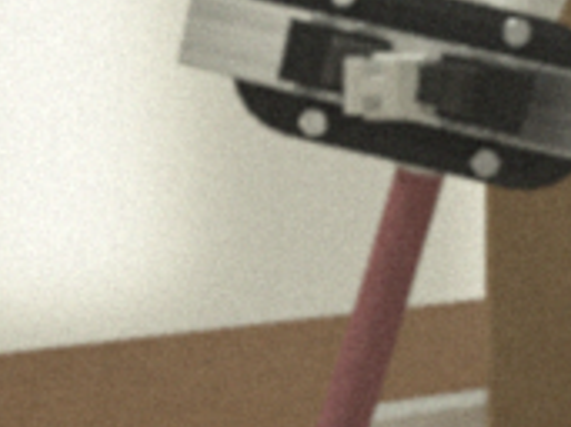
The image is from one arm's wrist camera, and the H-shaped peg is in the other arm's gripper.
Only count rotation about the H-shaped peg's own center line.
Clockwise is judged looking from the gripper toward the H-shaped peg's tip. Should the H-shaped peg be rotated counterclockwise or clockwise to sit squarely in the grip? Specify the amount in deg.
14° counterclockwise

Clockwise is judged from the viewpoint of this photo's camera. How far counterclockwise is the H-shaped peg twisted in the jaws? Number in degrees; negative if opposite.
14

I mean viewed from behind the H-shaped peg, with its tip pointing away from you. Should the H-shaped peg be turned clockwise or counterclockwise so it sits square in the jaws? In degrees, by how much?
14° counterclockwise

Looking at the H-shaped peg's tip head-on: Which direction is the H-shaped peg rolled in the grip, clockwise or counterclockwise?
counterclockwise
